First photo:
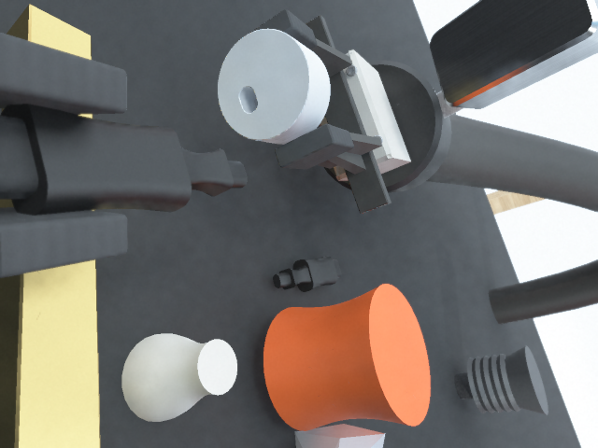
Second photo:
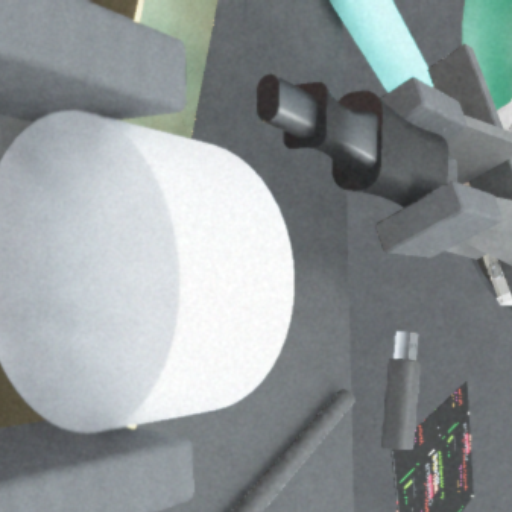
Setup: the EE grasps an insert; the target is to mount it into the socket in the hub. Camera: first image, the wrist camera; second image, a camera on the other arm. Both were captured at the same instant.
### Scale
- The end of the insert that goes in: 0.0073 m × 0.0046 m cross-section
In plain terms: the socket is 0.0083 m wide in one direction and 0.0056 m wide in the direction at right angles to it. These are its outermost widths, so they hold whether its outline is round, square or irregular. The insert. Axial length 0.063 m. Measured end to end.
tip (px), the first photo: x=239, y=174
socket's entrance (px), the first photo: x=248, y=99
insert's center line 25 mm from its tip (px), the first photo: x=166, y=169
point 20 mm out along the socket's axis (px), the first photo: x=207, y=86
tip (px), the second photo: x=267, y=97
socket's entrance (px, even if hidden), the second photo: x=159, y=263
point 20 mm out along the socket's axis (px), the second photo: x=268, y=269
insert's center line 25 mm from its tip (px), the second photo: x=357, y=141
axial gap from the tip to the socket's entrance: 20 mm
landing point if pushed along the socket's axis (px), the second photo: x=157, y=55
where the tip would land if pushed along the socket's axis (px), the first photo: x=275, y=175
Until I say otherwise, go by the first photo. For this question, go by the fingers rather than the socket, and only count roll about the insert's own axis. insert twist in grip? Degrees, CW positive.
-24°
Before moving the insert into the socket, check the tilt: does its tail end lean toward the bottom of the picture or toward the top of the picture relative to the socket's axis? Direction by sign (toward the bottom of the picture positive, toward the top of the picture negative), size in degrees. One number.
-1
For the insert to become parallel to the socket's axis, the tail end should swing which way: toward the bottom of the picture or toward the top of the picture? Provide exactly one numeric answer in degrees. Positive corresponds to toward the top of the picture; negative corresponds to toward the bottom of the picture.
-1
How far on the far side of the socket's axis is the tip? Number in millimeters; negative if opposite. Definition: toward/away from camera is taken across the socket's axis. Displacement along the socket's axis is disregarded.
-14
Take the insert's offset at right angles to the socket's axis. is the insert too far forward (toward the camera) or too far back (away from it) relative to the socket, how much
too far forward, 14 mm
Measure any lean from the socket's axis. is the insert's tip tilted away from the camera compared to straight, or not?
no
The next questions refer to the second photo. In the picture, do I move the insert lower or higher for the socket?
Move it lower in the picture.
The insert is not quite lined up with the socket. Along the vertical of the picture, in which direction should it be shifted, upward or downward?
Downward
